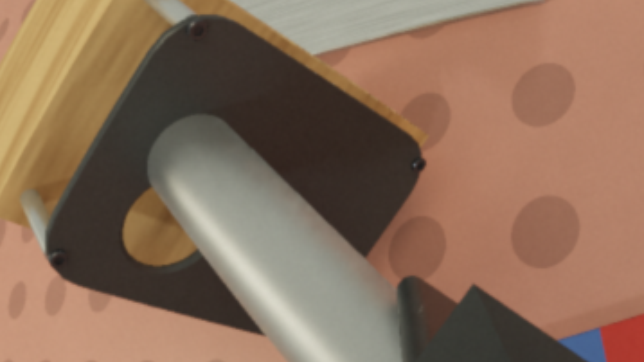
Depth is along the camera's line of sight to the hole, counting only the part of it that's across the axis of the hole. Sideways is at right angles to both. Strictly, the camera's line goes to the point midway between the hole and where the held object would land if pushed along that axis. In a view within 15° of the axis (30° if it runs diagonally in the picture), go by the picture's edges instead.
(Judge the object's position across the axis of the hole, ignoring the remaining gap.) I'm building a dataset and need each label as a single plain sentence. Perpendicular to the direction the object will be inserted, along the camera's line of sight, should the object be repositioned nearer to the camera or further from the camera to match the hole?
It should be repositioned further from the camera.
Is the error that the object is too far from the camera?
No
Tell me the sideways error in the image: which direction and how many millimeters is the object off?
Right, 12.5 mm
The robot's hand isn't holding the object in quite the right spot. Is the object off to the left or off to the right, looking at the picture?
It's off to the right.
